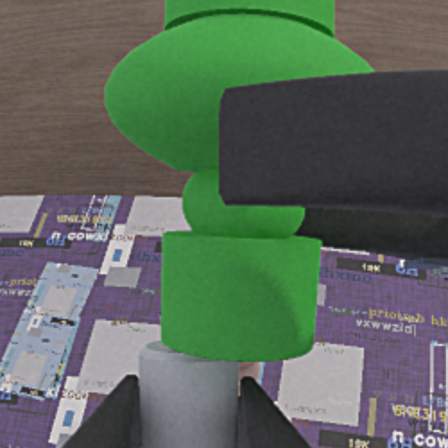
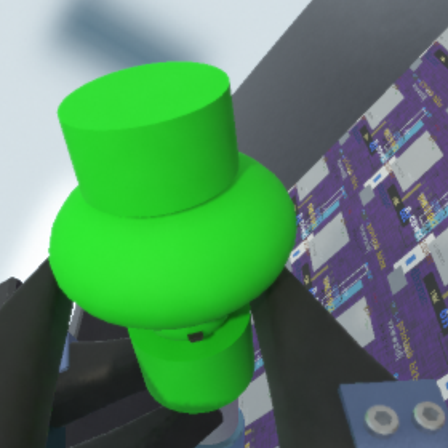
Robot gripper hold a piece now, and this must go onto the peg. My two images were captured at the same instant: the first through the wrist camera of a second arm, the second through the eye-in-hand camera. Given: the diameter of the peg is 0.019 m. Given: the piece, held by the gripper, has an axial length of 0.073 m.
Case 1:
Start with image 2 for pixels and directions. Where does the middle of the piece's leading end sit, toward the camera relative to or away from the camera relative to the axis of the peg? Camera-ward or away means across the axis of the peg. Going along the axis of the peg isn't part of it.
Toward
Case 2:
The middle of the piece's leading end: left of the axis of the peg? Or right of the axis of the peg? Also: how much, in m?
Left, 0.0012 m
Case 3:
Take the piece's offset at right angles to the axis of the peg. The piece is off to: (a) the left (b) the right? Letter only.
a
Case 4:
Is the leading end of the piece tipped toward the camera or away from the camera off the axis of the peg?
Away
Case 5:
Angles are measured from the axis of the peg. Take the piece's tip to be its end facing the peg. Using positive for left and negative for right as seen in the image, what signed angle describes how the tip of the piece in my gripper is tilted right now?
-4°
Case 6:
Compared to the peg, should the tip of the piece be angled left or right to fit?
Left.
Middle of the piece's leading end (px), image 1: (236, 341)
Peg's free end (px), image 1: (189, 345)
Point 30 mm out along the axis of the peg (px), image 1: (189, 185)
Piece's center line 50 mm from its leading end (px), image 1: (248, 68)
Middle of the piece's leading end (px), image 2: (199, 367)
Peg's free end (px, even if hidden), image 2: (201, 344)
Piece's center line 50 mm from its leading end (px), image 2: (165, 201)
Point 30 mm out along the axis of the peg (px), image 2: (194, 254)
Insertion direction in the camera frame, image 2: [0.10, 0.76, 0.64]
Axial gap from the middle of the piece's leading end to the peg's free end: 0.0012 m
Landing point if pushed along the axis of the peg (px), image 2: (199, 370)
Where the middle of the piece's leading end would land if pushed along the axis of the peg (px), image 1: (236, 348)
